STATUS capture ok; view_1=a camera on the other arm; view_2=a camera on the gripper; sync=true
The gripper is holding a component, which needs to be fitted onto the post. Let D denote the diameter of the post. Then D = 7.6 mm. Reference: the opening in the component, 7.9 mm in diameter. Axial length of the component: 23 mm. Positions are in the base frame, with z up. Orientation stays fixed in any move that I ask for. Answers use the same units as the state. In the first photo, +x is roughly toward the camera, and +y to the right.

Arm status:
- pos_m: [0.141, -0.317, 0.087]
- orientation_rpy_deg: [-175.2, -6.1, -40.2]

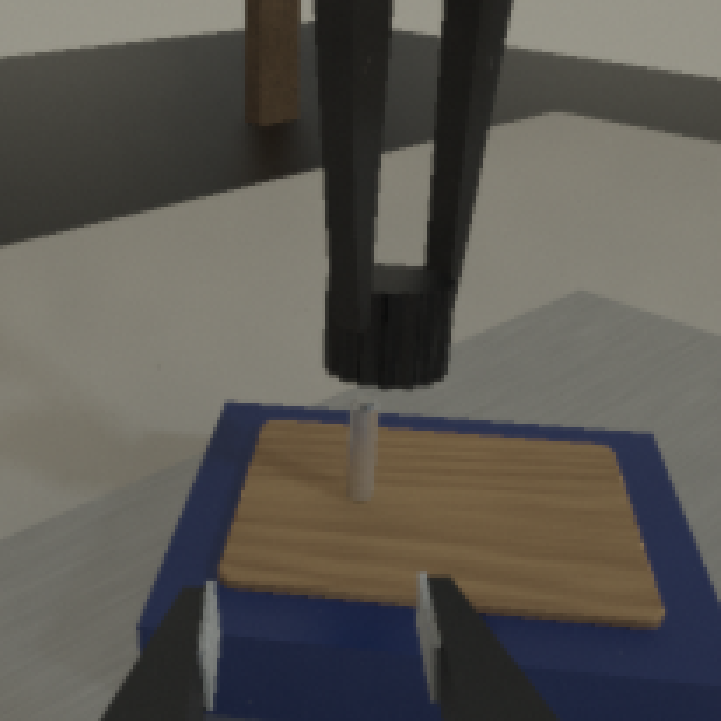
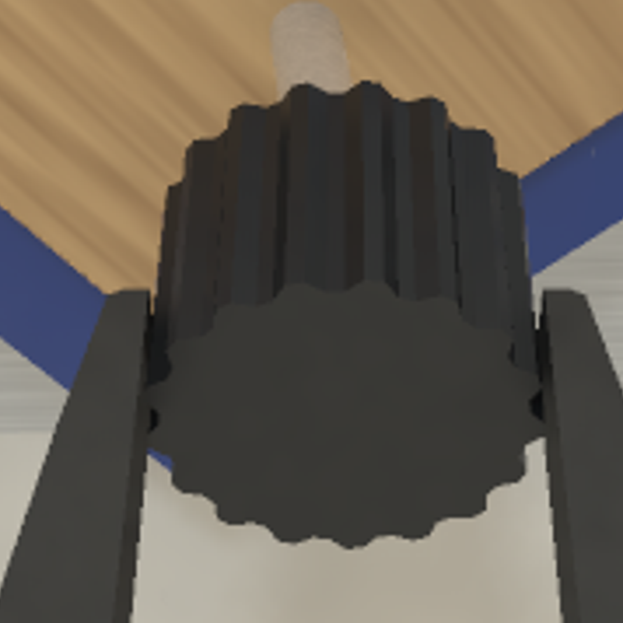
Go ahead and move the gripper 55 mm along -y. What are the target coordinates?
[0.141, -0.372, 0.087]
